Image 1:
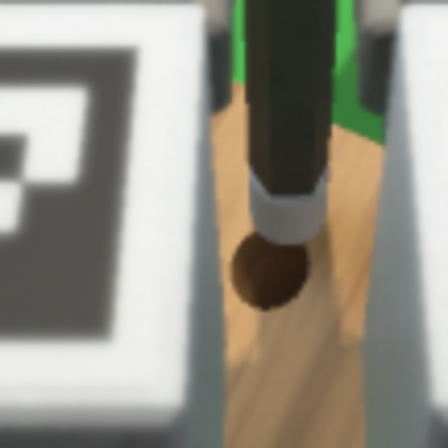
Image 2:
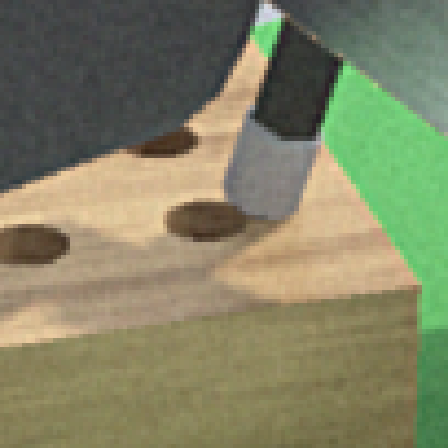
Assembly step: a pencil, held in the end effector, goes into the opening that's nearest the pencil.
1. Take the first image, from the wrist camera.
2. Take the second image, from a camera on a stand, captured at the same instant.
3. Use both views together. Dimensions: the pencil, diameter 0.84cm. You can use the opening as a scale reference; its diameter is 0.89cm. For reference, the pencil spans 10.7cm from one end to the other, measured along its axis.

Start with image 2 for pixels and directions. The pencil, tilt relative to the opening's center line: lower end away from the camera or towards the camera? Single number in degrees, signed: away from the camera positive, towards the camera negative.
7
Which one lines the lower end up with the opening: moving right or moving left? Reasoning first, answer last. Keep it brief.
Lower end at (258, 201), opening at (206, 220)
Gap along the axis ≈ 1.0 mm
Pushed straight in, it lands at (257, 210)
Its miss has a component of 51.8 px right
Scale that way ≈ 9.72 px/mm
Offset = 51.8 / 9.72 = 5.3 mm
=> Left
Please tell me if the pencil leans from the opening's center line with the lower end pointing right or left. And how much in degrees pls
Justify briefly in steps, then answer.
Lower end at (258, 201)
10 mm back along its center line: (284, 123)
If it were straight, that would be at (259, 115)
The difference has a component of 25.4 px right
At about 9.81 px/mm, that's 25.4 / 9.81 = 2.6 mm
Its back end leans asin(2.6 / 10) = 15° that way, so its lower end points left
=> 15° left
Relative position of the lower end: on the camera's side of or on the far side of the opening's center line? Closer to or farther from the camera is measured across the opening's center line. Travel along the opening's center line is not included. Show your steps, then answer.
Image 2: lower end at (258, 201), opening at (206, 220)
Image 1: lower end at (288, 212), opening at (269, 266)
Let g be the gap along the axis, d the offset away from image 2's camera, and s the offset to the right in image 2
s ≈ 5.3 mm
In image 2 it looks 2.0 mm out along the axis: 0.88 g + 0.48 d = 2.0
In image 1 it looks 2.8 mm out along the axis: 0.41 g + 0.91 d + 0.07 s = 2.8
Solving: g = 1.1 mm, d = 2.2 mm
=> Far side
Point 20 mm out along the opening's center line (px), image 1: (212, 197)
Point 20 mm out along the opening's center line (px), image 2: (207, 45)
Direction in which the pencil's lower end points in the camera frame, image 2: [-0.30, 0.82, 0.48]
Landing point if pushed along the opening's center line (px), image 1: (290, 215)
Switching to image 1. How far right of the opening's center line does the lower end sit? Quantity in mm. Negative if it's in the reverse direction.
2.3
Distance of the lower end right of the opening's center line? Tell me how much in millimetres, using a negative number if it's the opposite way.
2.3
